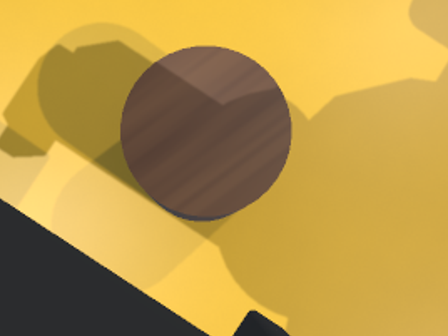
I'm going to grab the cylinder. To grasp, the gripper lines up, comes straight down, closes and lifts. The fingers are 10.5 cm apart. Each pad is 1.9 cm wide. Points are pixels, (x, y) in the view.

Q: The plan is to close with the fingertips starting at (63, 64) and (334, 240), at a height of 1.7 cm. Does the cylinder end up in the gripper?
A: Yes.
